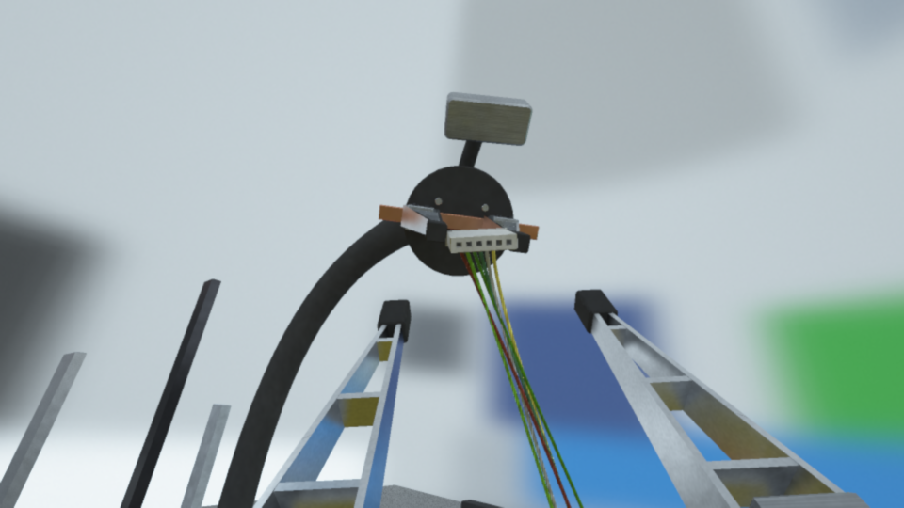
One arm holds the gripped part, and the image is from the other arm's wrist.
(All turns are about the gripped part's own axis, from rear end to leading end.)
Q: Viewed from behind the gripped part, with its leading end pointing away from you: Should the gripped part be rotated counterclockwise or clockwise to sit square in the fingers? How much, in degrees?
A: counterclockwise, 10.5°

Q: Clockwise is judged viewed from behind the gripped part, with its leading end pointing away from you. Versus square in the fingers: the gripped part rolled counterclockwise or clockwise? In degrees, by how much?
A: clockwise, 10.5°

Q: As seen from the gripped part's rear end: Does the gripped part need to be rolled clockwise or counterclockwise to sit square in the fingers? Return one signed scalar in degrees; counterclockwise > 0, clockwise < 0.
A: +10.5

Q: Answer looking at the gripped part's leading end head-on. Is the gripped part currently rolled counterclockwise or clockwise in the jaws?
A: counterclockwise
